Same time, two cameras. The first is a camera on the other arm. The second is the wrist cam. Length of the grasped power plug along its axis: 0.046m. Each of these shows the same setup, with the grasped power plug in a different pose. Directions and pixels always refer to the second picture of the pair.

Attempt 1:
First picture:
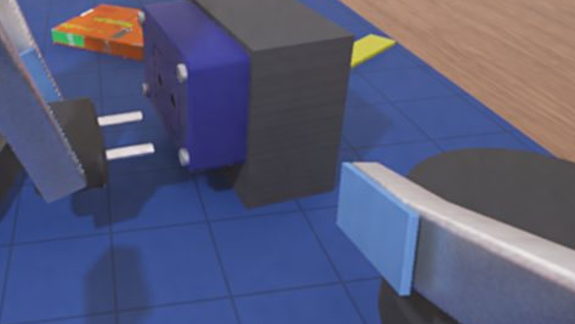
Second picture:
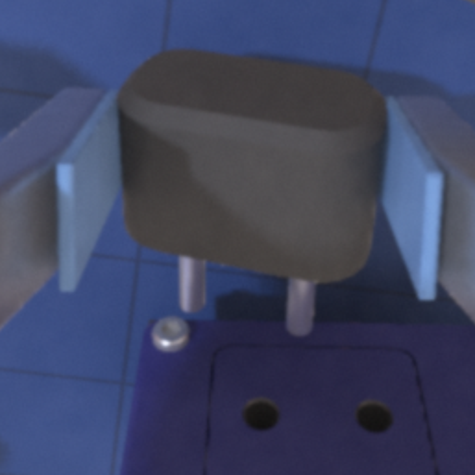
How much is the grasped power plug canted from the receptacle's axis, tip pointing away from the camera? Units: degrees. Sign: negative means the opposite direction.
1

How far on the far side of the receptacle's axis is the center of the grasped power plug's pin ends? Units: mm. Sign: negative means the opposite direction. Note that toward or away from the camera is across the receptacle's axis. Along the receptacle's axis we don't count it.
10

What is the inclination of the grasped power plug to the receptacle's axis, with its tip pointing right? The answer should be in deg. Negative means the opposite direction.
-1

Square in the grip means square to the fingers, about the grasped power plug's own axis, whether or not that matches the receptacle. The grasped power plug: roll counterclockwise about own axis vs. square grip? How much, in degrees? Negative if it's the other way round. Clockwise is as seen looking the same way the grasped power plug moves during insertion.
-13

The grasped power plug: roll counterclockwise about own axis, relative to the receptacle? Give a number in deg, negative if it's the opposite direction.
-13

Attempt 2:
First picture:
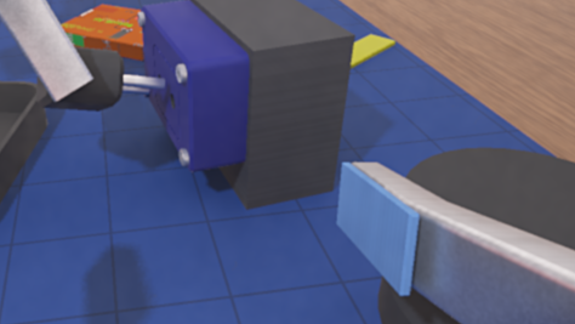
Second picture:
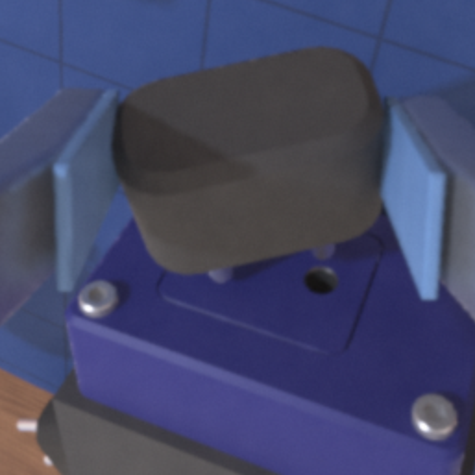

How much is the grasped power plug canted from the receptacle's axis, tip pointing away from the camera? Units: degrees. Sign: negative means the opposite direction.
14

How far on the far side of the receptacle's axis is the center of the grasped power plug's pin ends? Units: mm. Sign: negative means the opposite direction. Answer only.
-2

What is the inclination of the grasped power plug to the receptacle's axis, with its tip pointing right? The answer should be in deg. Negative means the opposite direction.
5

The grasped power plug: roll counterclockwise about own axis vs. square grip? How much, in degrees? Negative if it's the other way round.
12

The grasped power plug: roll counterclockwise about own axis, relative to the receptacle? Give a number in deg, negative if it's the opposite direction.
32

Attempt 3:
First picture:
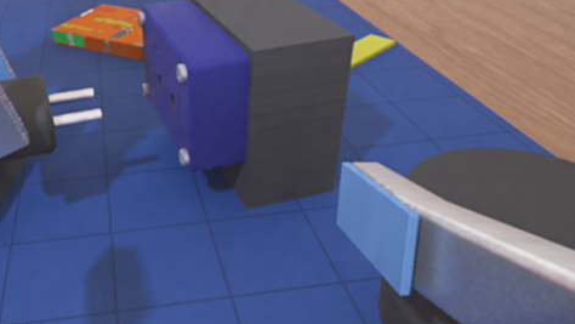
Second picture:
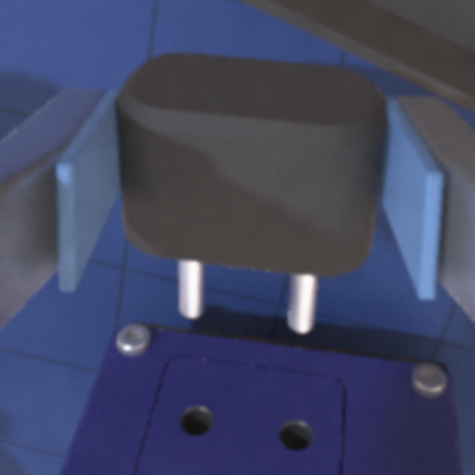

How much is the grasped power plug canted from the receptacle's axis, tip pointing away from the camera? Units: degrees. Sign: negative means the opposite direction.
0

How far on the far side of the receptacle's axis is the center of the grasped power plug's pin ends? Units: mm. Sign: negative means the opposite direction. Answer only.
0

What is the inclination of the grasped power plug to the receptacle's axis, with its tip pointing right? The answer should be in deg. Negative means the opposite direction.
0

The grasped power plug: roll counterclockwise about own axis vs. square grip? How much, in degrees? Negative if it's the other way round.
-8

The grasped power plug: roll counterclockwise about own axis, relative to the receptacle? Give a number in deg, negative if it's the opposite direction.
0

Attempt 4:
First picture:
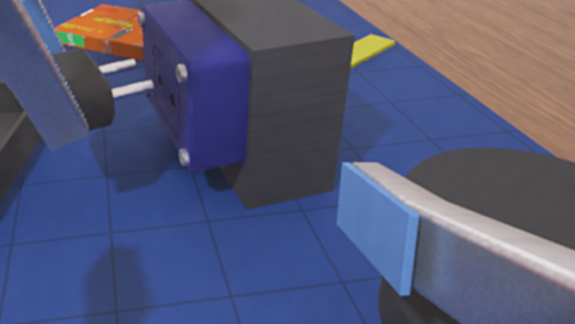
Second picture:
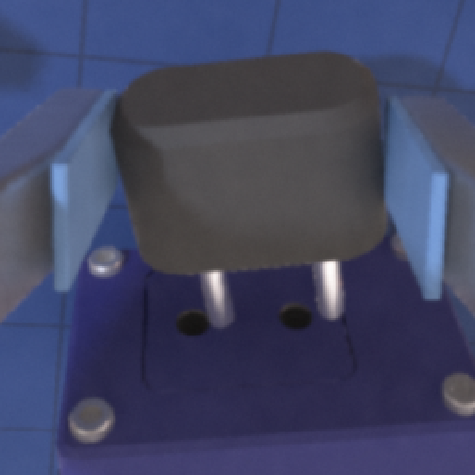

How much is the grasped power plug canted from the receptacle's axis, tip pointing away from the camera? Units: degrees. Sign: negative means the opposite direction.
0

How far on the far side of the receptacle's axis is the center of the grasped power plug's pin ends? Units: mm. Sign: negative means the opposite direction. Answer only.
-6

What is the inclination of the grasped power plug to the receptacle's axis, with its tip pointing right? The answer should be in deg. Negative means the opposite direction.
8

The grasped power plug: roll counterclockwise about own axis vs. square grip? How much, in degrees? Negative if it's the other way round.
0

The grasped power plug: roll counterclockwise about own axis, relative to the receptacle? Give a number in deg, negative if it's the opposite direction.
-6

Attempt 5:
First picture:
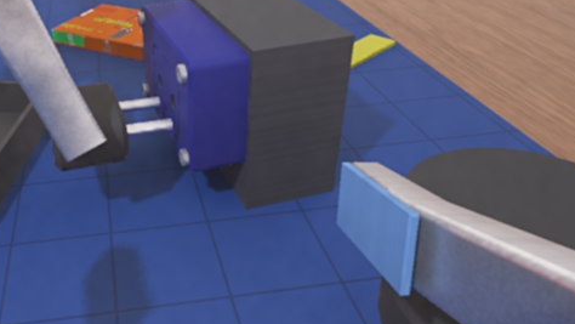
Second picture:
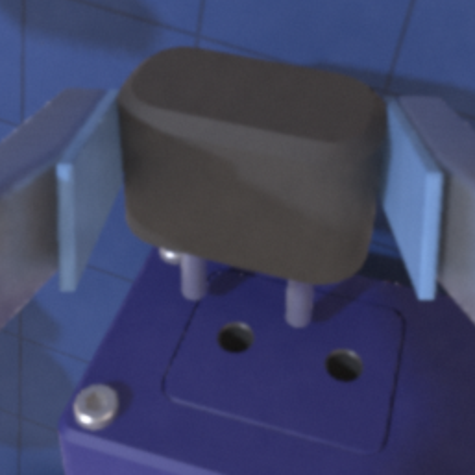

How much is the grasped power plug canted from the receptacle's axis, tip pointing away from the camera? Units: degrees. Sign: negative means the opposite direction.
1

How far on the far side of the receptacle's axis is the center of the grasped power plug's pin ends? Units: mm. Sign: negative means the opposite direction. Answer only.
7

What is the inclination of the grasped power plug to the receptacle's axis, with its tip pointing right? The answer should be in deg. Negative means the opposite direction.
0

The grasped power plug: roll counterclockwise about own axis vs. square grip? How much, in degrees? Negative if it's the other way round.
-16

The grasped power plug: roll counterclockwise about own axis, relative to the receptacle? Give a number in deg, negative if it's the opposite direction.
0
